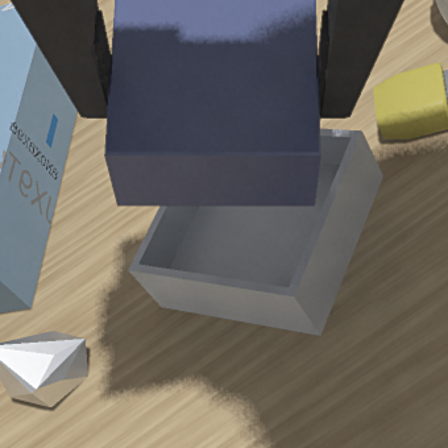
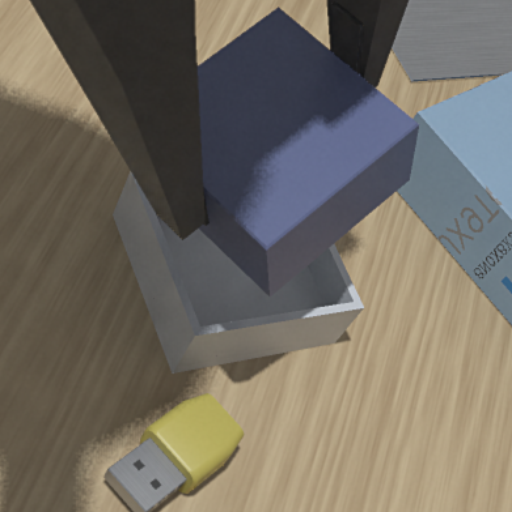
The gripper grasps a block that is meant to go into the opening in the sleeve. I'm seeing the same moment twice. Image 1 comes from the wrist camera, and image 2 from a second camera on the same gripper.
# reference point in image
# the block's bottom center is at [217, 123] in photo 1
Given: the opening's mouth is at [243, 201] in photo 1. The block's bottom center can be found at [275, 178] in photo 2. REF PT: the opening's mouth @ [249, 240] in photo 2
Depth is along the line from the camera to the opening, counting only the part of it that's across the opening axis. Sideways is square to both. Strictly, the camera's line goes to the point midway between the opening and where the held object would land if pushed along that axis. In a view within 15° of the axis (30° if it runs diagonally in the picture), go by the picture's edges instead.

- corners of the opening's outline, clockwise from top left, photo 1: [205, 127], [351, 137], [289, 287], [138, 264]
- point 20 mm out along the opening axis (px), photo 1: [208, 148]
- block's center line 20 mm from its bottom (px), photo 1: [214, 66]
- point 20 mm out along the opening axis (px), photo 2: [280, 188]
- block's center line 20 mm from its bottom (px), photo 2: [272, 121]
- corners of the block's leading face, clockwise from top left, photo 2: [145, 175], [280, 72], [406, 181], [270, 295]
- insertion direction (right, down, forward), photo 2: [-0.39, 0.50, 0.78]
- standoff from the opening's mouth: 26.5 mm
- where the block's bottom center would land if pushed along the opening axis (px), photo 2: [233, 248]
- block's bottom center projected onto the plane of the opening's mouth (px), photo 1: [264, 197]

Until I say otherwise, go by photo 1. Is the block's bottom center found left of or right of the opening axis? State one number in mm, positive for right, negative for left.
4.5

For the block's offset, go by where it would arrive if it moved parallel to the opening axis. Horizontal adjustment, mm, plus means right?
-4.5 mm

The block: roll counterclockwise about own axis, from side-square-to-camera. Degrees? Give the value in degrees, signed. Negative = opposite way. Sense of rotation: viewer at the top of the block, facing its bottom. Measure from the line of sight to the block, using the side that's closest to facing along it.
-3

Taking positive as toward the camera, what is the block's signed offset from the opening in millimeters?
+2.4 mm

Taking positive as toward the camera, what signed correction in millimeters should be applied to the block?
-2.4 mm

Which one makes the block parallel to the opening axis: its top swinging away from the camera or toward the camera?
away

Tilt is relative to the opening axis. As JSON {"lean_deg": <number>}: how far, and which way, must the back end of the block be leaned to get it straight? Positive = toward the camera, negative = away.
{"lean_deg": -19}

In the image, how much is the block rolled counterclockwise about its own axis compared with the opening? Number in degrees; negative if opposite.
21

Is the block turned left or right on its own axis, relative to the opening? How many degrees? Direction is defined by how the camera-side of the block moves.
right, 21 degrees

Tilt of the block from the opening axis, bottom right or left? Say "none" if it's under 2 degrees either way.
left

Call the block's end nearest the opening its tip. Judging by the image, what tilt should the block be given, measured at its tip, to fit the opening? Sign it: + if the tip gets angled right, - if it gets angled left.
15°

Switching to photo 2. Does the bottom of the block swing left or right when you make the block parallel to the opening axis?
left

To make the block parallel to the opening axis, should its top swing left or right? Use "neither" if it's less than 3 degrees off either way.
right
